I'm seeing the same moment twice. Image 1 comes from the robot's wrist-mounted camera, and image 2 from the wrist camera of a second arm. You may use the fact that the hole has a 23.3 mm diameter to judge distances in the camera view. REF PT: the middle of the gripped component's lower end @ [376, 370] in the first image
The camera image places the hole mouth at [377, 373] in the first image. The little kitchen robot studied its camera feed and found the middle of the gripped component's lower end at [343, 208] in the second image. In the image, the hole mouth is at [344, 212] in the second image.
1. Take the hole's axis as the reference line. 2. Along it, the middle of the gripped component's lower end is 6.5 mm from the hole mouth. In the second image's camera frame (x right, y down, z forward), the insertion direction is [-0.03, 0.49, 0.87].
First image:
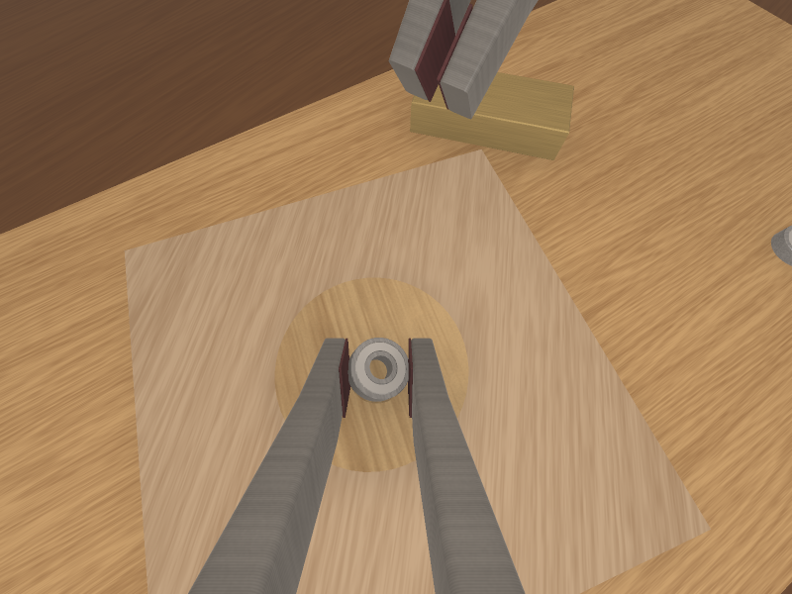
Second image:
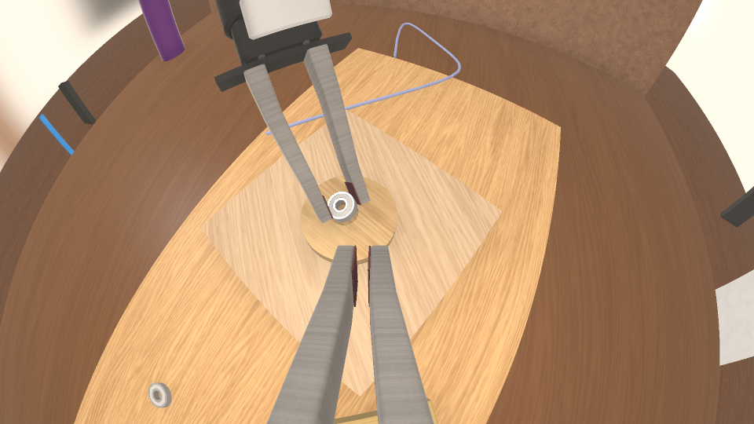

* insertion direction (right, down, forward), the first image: [0.00, 0.39, 0.92]
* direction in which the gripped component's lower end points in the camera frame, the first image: [-0.31, 0.37, 0.88]
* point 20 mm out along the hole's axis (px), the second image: [342, 199]
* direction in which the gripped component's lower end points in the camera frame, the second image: [0.23, 0.33, 0.92]
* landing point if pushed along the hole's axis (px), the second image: [344, 212]
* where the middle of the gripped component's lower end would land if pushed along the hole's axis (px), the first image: [377, 373]
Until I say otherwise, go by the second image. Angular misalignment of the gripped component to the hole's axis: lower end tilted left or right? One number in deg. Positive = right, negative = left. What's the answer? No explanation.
+17
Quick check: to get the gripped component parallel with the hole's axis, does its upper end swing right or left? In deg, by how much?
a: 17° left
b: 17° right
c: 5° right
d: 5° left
b
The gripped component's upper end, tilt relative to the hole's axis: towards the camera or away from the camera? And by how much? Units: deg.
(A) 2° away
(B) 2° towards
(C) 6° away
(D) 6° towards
D
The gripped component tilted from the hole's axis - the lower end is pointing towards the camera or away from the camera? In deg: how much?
away, 6°
